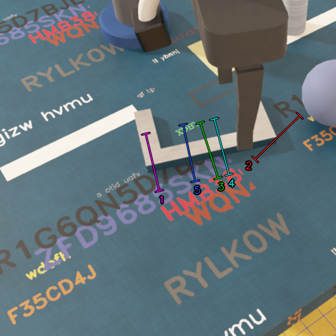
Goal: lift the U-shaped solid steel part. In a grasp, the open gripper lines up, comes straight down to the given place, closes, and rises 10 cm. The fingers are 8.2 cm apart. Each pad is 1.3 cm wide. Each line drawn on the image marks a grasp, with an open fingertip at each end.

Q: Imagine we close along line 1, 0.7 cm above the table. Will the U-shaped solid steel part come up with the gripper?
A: No.
